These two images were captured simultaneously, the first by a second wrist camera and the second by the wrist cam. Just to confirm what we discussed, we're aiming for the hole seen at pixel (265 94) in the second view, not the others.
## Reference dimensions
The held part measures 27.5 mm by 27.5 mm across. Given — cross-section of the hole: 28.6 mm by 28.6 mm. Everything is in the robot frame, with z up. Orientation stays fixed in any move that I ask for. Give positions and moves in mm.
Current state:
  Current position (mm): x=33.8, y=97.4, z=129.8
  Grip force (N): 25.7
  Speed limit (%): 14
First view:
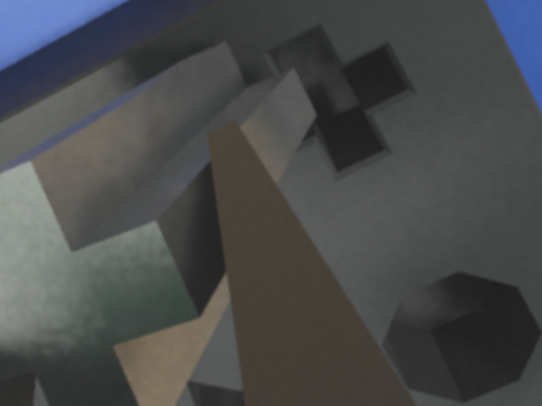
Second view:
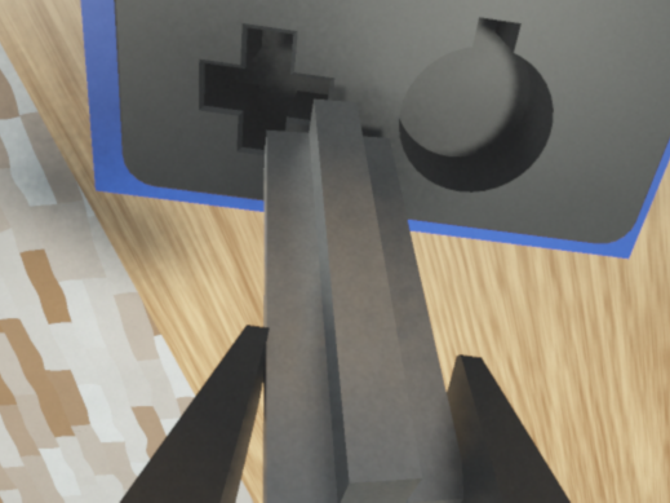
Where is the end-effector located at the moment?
x=33.8, y=97.4, z=129.8
